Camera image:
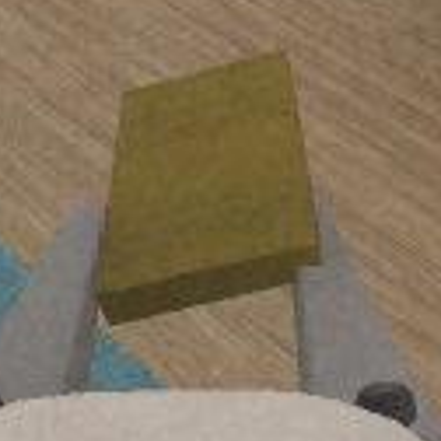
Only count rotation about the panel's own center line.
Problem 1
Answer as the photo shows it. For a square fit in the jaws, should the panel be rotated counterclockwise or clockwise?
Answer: clockwise
